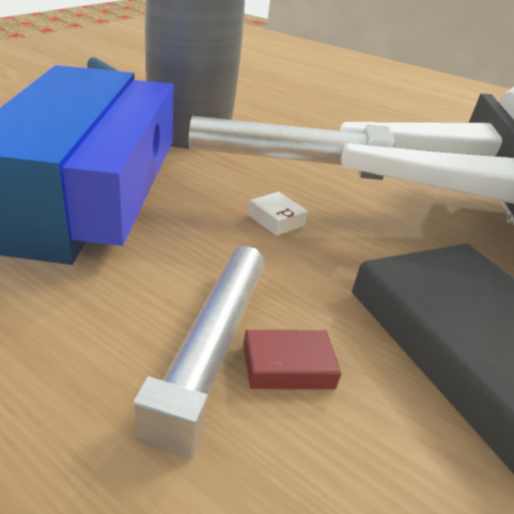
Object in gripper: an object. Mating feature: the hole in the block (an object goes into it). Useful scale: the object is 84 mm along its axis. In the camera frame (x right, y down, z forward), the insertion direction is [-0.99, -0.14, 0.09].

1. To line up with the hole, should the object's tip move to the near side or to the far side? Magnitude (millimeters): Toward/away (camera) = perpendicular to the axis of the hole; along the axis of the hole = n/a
Can't tell exactly from this view: probably between 7.0 mm to the near side and 4.0 mm to the far side. I'd look again from closer, or from another side.

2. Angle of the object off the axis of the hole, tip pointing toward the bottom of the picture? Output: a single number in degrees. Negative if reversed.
0.1

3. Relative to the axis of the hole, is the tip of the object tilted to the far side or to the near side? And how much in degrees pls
0.1 degrees to the near side

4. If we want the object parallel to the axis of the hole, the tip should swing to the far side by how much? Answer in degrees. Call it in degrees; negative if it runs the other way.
0.1

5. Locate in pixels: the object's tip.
[191, 132]

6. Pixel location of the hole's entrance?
[156, 140]

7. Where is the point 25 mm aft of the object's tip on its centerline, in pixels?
[247, 138]

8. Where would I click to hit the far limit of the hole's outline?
[159, 140]

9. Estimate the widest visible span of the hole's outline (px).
35

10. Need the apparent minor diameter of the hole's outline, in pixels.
6

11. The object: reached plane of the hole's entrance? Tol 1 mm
No

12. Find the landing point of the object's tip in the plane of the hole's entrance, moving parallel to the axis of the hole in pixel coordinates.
[156, 128]

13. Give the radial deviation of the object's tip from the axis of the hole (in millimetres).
5.3

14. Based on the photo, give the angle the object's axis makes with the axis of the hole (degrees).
0.1
